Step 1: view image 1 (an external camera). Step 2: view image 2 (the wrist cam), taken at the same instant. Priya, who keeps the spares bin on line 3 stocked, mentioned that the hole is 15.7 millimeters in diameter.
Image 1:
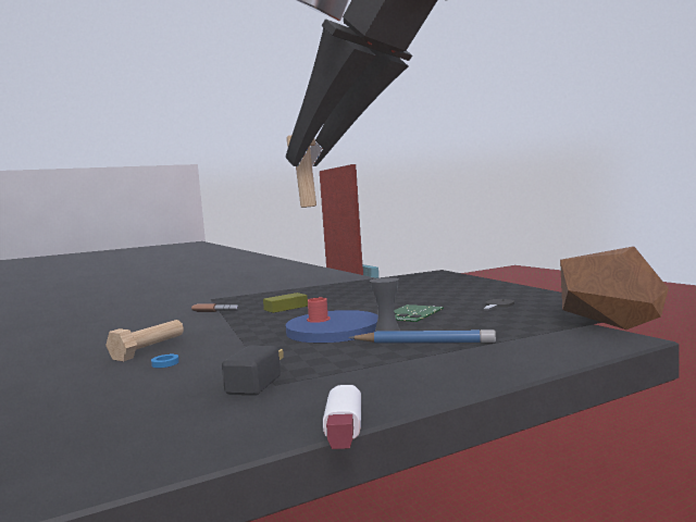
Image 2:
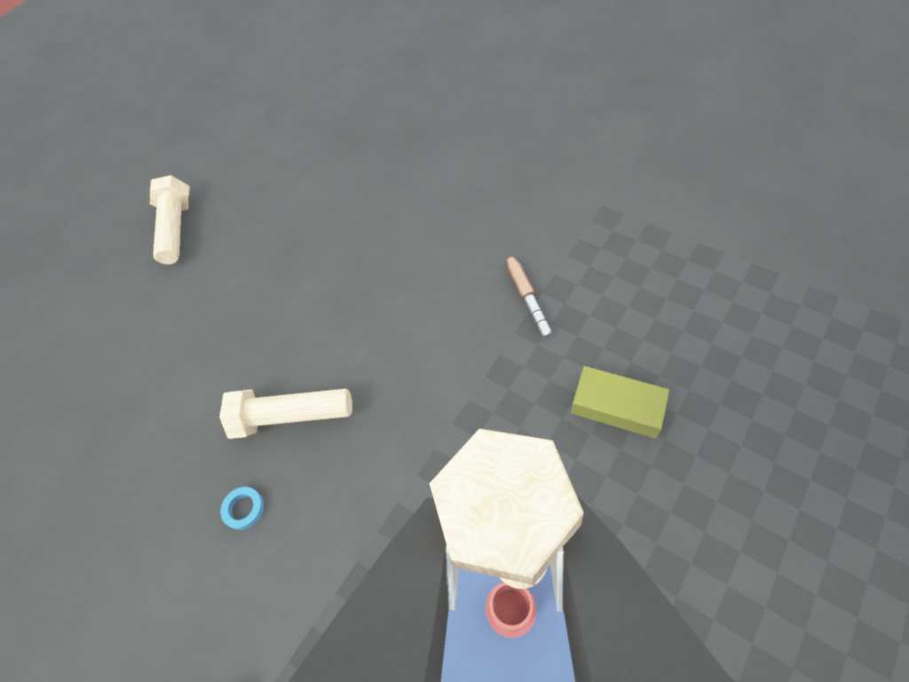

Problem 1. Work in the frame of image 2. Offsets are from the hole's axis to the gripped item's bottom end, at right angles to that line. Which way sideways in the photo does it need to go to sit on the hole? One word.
left
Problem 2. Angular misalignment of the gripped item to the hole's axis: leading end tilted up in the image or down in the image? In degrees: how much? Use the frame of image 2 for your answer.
0.0°
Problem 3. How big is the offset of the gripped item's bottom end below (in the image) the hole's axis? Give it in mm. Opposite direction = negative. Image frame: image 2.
-3.3
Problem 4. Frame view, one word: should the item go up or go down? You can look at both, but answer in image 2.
down
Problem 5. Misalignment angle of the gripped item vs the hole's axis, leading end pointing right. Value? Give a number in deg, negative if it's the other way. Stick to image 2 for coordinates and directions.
+3.8
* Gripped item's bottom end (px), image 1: x=308, y=206
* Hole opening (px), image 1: x=317, y=299
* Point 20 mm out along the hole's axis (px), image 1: x=315, y=278
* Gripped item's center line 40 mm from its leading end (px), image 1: x=303, y=164
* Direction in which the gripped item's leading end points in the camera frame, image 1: [0.11, 0.98, 0.17]
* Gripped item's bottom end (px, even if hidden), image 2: x=520, y=559
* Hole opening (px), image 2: x=511, y=604
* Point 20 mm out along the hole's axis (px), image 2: x=511, y=599
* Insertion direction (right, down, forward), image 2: [0.08, 0.51, 0.85]
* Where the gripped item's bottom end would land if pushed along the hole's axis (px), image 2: x=516, y=595
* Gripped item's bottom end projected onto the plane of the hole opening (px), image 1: x=315, y=298
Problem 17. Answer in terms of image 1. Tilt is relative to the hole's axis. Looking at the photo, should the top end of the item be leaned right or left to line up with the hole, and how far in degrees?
Right, 2.4°
